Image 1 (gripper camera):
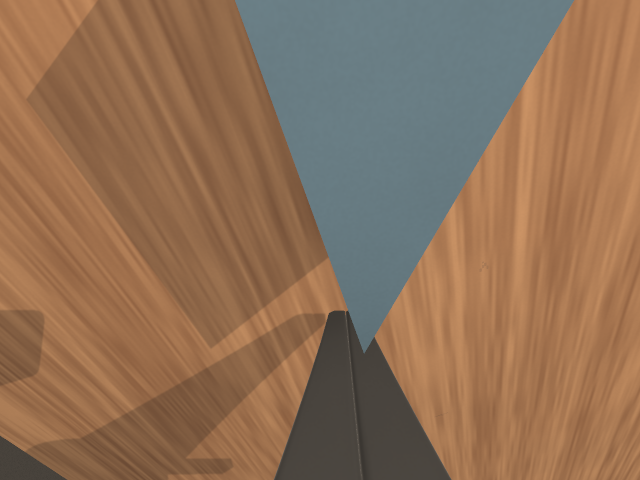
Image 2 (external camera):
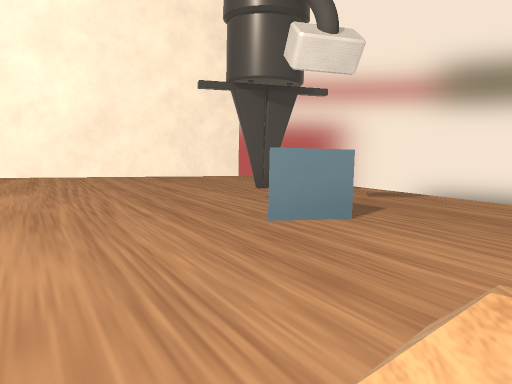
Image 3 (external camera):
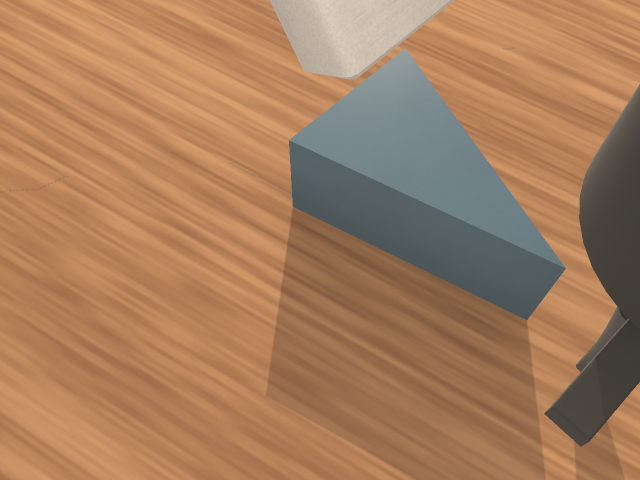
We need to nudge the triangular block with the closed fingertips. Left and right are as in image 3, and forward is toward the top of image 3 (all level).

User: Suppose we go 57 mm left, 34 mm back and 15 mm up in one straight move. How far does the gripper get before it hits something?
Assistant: All the way
